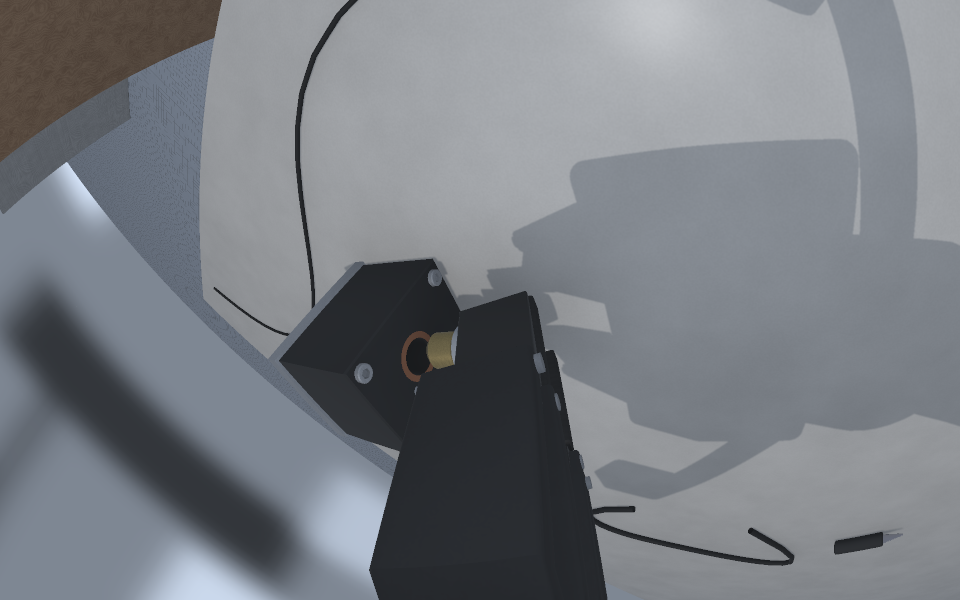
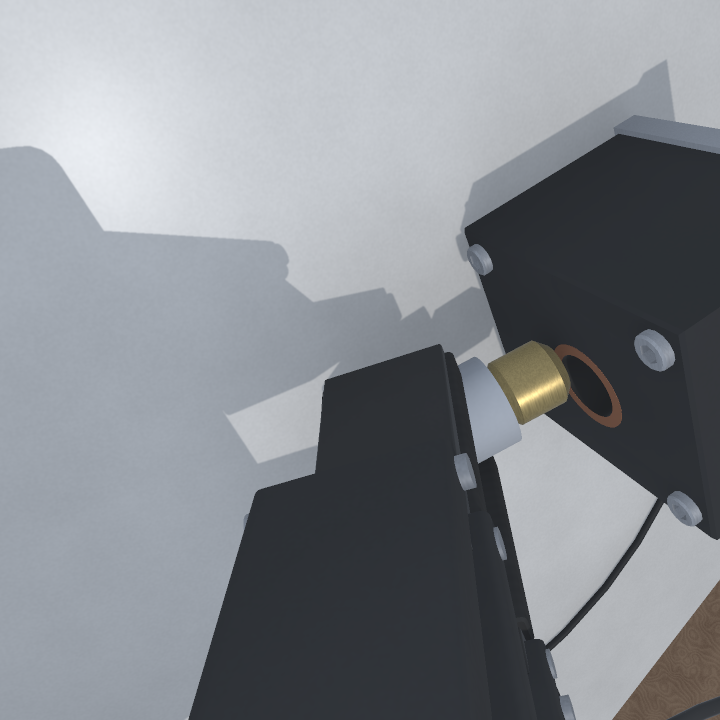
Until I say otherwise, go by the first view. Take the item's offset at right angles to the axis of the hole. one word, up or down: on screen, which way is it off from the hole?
up
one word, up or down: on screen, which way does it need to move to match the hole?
down
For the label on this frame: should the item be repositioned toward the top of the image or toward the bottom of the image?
Bottom
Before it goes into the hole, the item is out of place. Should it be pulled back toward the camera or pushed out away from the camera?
Pulled back
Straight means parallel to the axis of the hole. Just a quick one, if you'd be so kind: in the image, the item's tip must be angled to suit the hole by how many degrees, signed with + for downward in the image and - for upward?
-6.2°
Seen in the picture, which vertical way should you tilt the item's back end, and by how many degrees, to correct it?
Down, 6.2°
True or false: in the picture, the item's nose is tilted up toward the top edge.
False
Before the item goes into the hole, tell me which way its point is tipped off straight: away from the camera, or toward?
Toward
